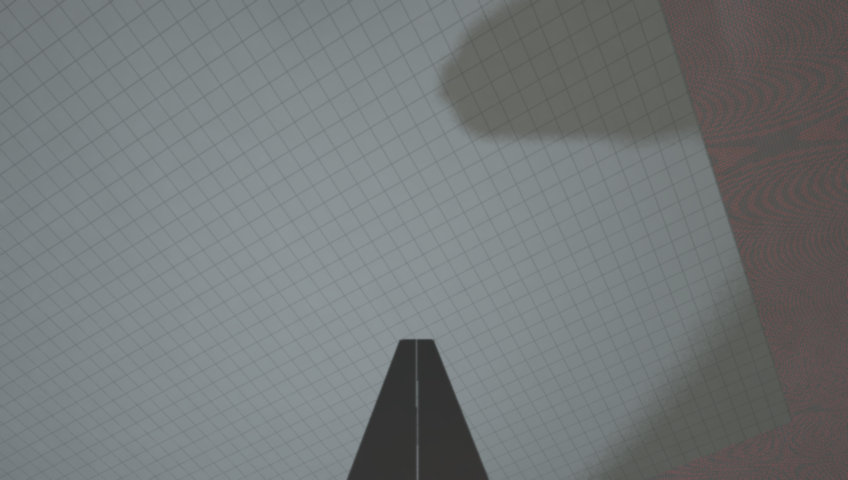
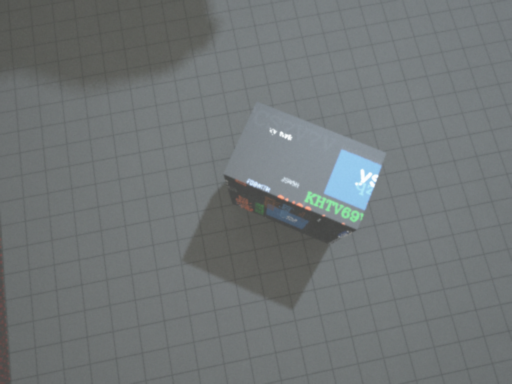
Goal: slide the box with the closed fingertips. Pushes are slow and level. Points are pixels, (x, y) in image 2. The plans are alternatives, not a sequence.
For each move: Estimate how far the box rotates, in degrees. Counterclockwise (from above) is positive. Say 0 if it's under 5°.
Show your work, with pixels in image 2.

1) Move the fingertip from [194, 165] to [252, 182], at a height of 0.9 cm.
Center of mass: [297, 181]
Looking along the push, its line passes 0.1 cm right of the center of mass.
That leaves almost no lever to turn it.
Answer: 0

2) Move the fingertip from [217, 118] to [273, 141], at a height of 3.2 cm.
Center of mass: [297, 181]
Looking along the push, its line passes 1.5 cm left of the center of mass.
Pushing on the left turns it clockwise.
Answer: -19
